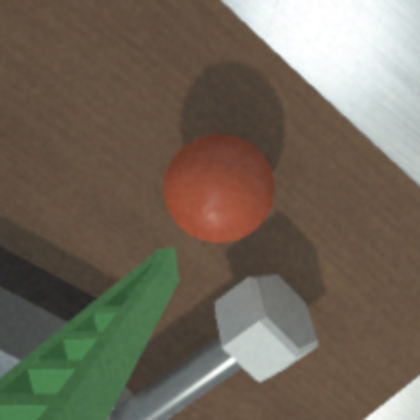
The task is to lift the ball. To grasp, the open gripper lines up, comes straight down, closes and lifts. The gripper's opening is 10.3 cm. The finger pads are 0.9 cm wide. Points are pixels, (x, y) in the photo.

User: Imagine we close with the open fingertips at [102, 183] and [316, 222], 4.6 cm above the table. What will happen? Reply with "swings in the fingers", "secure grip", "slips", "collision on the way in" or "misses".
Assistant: slips
